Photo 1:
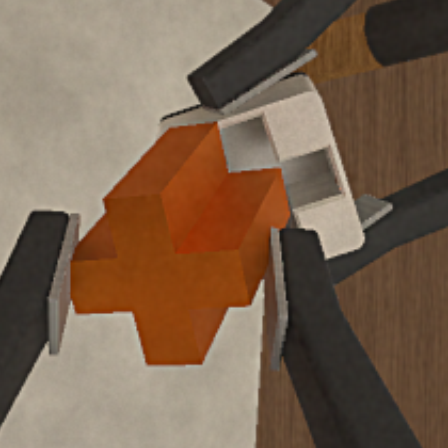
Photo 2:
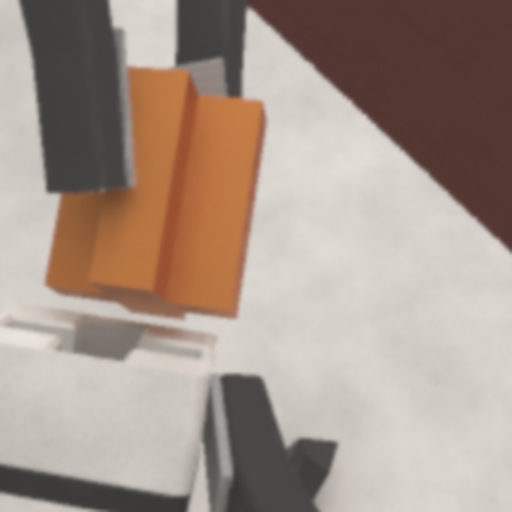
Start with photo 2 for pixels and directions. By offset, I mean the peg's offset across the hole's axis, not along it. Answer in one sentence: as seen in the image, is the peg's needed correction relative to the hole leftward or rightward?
Its needed correction is leftward.
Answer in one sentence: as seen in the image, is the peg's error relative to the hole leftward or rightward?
Its error is rightward.
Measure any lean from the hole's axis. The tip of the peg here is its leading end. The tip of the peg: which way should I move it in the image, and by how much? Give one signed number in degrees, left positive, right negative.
-1.8°
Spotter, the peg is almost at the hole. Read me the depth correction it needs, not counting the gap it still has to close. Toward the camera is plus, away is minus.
+11 mm
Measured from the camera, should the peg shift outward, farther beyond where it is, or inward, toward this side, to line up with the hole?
Inward
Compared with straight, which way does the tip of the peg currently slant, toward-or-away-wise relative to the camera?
Toward the camera
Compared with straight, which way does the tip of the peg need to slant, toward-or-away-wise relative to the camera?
Away from the camera
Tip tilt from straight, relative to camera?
16.2° toward the camera.
